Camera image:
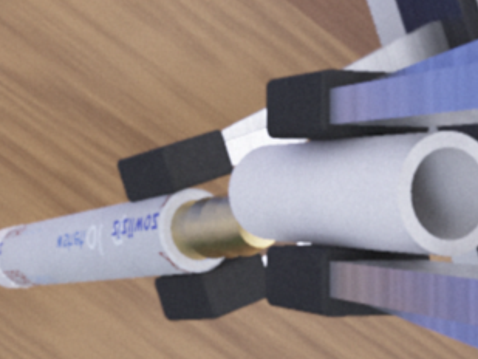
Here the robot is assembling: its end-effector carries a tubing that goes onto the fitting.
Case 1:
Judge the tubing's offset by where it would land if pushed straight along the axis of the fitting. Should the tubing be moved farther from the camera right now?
Yes

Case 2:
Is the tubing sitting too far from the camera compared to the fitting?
No

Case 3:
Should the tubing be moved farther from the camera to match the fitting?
Yes

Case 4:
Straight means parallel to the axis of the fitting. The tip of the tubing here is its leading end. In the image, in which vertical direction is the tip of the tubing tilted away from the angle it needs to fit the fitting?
Up

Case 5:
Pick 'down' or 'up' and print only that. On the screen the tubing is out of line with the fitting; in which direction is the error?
up

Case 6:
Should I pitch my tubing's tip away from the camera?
No.

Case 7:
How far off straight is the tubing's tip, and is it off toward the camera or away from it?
5°, away from the camera

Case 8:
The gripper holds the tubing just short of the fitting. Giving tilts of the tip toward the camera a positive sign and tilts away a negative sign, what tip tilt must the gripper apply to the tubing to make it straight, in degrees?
+5°
